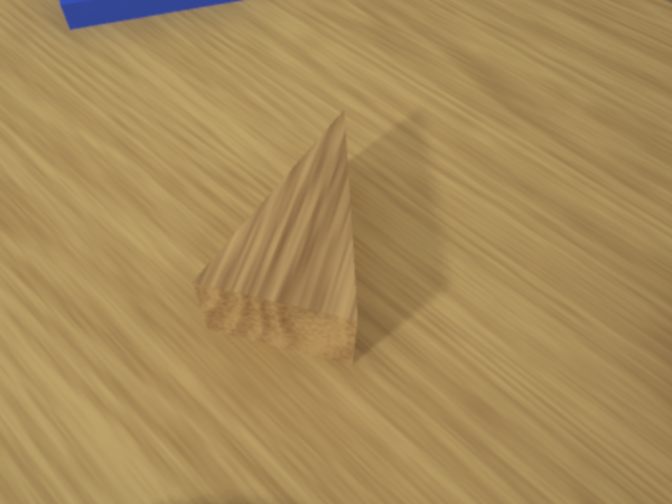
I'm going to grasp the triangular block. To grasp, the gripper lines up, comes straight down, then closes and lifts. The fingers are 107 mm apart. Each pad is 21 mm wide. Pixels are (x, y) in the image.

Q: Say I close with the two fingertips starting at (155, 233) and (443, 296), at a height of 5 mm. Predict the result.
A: It's held firmly, and lifts cleanly.
